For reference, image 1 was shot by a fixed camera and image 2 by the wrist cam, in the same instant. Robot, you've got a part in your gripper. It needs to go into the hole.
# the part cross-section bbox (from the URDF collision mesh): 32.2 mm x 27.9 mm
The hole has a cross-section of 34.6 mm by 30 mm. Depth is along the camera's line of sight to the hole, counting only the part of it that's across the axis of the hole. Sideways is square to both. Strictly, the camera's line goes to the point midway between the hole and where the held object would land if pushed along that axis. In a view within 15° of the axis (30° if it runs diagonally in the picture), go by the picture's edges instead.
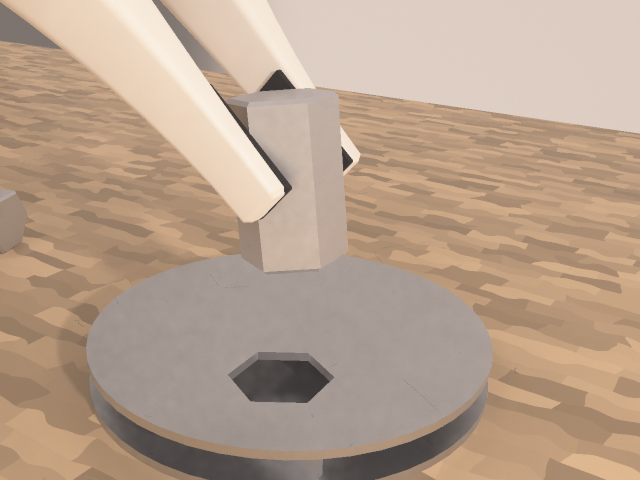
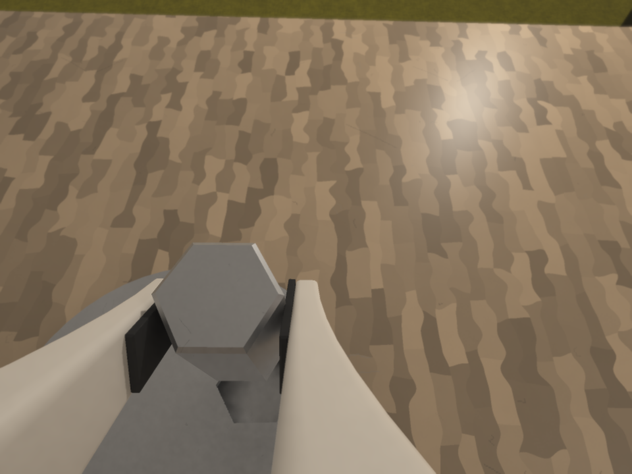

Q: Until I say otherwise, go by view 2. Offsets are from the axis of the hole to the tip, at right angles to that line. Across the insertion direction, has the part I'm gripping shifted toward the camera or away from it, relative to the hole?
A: It has shifted away from the camera.
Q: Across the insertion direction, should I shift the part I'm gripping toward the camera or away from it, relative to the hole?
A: I should shift it toward the camera.
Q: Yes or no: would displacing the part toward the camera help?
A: Yes
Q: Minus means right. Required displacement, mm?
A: 1.9 mm
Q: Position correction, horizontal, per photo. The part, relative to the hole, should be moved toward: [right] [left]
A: Left
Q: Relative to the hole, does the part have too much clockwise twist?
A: Yes.
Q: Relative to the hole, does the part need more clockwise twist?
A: No.
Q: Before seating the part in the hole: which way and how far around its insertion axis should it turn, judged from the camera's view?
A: counterclockwise 2°
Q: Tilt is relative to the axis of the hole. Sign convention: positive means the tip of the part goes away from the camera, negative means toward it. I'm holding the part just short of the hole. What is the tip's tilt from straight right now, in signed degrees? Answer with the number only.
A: 7
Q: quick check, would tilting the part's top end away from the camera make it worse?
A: no
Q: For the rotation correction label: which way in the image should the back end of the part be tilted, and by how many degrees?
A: Right, 3°
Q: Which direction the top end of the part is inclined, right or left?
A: It is inclined to the left.
